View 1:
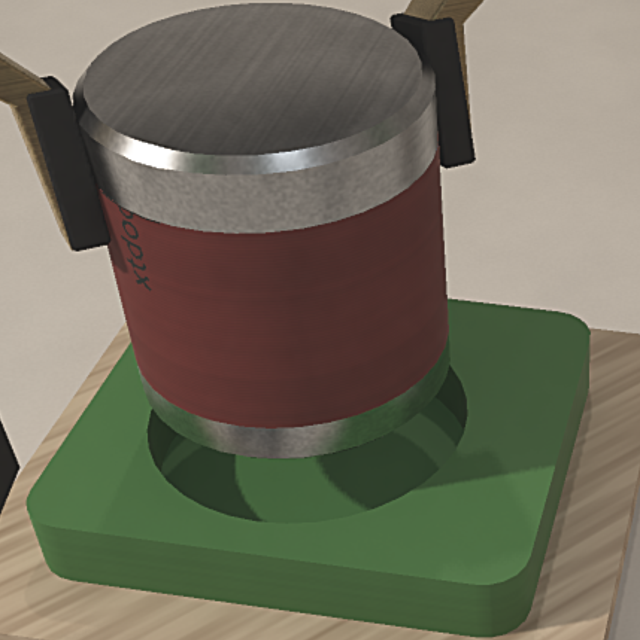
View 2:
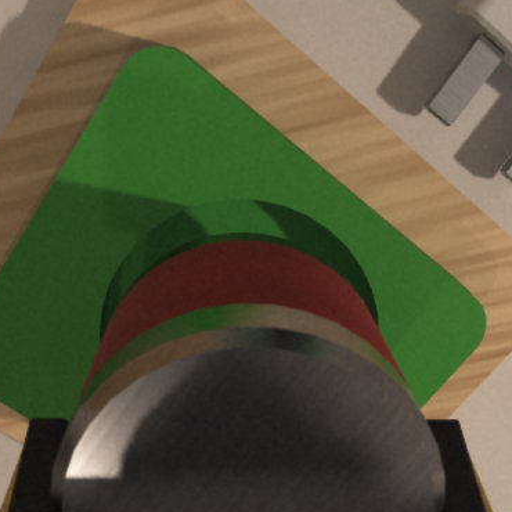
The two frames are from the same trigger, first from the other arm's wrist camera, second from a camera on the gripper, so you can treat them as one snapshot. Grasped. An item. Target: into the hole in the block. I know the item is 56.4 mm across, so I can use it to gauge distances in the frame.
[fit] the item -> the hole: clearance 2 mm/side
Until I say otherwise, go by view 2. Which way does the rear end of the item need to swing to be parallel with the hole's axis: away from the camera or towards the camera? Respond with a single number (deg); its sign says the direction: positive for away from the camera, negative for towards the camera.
0
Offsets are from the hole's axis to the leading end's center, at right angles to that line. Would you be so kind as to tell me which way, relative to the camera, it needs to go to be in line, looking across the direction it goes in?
Toward the camera
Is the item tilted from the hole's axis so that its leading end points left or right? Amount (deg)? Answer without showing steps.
0°
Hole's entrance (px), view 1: (309, 413)
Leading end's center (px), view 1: (300, 367)
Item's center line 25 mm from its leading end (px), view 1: (283, 254)
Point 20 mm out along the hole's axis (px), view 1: (297, 329)
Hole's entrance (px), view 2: (240, 345)
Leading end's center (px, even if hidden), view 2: (241, 370)
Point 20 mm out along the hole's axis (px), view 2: (242, 380)
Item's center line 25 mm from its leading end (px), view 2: (244, 421)
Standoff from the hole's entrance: 10 mm
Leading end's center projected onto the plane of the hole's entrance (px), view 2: (240, 353)
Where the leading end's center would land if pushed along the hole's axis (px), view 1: (306, 408)
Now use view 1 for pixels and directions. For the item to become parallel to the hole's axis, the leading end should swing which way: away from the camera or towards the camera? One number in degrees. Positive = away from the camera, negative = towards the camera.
0
